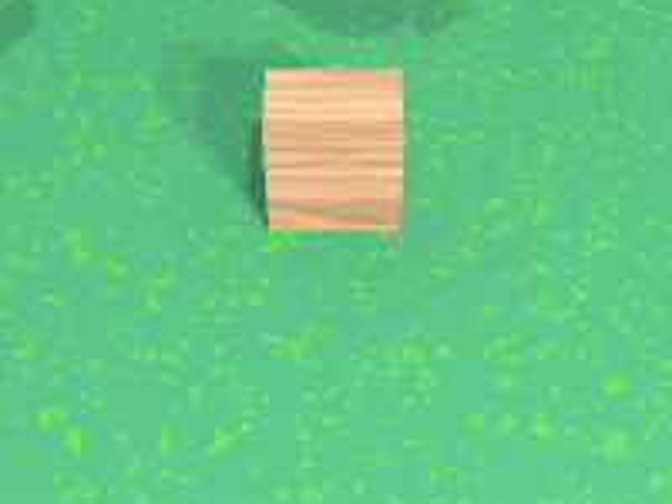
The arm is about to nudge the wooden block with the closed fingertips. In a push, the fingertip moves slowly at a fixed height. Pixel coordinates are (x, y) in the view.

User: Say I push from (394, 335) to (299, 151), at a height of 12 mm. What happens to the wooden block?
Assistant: It slides, and turns clockwise by about 45° (seen from above).
